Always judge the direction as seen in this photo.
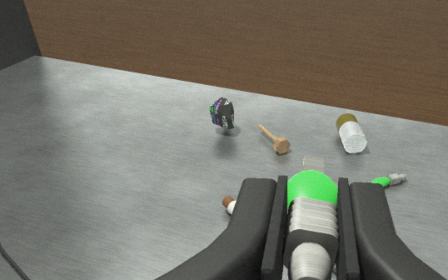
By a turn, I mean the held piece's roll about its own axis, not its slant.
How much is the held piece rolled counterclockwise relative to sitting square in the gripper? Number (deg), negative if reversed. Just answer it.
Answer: -8
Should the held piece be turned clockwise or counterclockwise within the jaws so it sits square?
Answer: Counterclockwise
